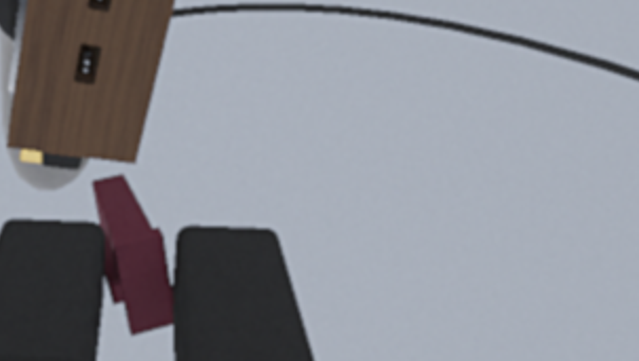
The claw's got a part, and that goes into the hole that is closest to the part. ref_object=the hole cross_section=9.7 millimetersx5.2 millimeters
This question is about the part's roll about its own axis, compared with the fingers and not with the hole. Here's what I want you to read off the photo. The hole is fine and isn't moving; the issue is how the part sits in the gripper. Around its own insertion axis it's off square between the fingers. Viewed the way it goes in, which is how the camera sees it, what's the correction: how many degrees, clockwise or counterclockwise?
10.9 degrees clockwise

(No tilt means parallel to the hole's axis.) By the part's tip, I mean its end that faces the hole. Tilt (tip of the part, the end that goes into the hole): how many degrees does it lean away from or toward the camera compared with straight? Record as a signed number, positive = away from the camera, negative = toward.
7.7°

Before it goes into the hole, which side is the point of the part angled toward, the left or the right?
It's angled toward the left.

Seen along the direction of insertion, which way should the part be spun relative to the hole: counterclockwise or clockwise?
It should be spun clockwise.

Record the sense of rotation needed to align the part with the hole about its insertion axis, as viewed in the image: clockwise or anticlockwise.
clockwise

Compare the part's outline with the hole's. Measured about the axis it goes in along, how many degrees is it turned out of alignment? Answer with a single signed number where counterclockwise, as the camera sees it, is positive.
+20.0 degrees

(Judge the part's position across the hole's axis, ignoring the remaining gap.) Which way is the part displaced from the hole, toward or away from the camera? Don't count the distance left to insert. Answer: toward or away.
toward

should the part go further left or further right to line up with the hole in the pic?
further right

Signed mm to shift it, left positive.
-1.3 mm
